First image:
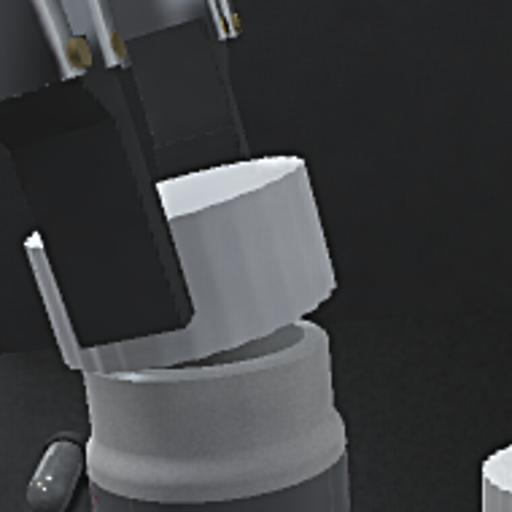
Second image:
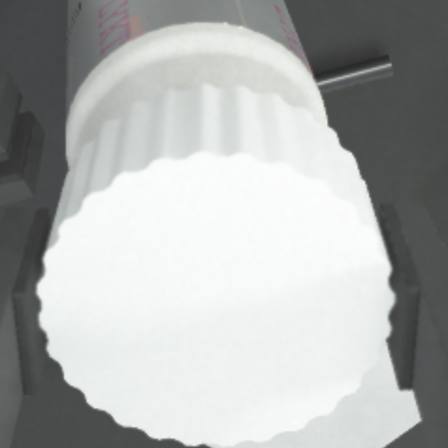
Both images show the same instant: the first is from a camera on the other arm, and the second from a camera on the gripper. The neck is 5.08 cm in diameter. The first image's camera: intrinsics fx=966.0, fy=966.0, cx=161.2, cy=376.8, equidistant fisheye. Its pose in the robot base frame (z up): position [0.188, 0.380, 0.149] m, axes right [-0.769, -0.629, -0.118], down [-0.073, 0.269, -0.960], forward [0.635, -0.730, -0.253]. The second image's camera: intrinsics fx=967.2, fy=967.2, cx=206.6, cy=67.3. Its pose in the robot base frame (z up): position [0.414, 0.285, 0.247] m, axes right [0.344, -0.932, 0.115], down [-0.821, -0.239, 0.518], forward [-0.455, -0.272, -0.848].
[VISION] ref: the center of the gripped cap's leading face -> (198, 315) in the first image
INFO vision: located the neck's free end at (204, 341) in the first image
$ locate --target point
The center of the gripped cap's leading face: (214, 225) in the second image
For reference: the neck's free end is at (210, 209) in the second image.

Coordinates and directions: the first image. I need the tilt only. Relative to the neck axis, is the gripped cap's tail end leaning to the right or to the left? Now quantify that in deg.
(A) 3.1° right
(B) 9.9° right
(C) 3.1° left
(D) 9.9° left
D
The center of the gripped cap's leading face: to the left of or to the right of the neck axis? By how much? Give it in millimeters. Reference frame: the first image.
left, 1 mm
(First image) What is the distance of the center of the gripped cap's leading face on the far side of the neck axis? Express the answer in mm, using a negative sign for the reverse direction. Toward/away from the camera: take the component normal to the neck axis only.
0
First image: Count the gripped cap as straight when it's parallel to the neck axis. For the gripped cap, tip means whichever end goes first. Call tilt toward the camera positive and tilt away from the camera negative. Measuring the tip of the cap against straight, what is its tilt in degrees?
-3.6°
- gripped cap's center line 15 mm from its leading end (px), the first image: (177, 246)
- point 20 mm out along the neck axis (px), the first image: (193, 245)
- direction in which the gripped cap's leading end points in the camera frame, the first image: [0.29, 0.91, 0.30]
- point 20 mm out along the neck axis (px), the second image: (223, 283)
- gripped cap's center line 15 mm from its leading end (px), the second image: (215, 272)
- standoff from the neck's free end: 5 mm
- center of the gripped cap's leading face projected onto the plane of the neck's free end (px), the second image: (211, 206)
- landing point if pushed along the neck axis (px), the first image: (201, 341)
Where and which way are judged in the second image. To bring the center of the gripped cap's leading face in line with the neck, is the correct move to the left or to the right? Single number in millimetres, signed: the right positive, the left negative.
0
